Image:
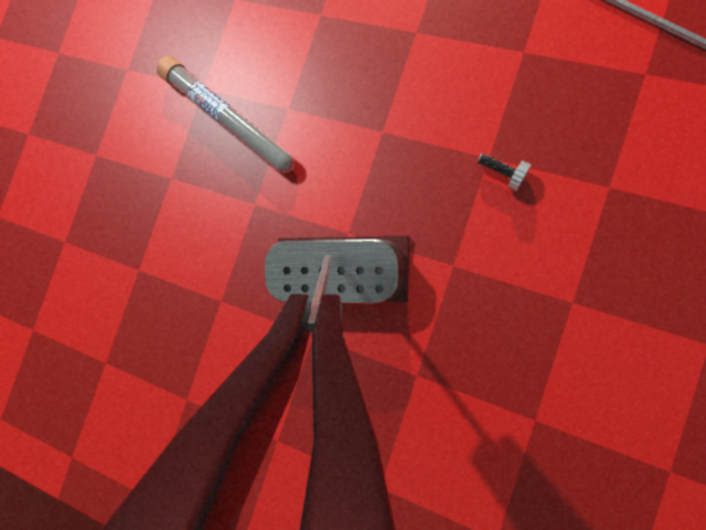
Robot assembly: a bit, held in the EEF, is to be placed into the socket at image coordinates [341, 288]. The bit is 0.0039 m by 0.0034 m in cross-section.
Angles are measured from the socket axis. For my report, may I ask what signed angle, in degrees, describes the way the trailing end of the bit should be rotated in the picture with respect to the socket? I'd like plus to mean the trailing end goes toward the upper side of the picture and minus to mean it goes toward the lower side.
+17°

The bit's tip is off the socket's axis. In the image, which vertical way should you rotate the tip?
Down

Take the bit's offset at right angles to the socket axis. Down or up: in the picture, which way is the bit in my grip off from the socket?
up

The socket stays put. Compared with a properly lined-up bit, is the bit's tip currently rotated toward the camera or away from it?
The tip is rotated 9° away from the camera.
